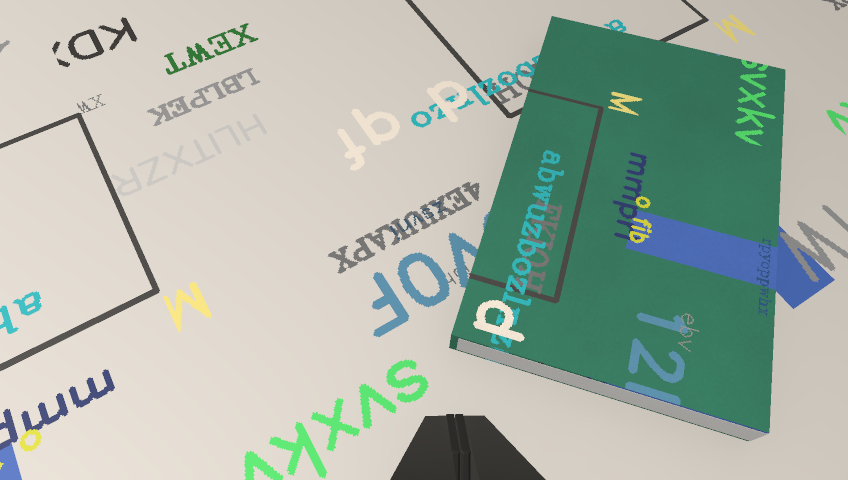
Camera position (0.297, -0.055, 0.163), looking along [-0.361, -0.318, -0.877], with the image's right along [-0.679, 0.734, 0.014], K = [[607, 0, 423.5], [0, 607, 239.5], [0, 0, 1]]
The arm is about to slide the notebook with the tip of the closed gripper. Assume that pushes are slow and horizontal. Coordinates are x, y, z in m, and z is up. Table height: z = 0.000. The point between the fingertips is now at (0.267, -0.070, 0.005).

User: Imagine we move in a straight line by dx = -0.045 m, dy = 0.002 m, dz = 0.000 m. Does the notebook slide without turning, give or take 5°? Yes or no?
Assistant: Yes

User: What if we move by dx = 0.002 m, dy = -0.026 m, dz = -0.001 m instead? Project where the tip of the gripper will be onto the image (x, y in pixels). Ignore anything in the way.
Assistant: (375, 366)

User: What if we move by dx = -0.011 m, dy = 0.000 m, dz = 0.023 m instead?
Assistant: (491, 370)
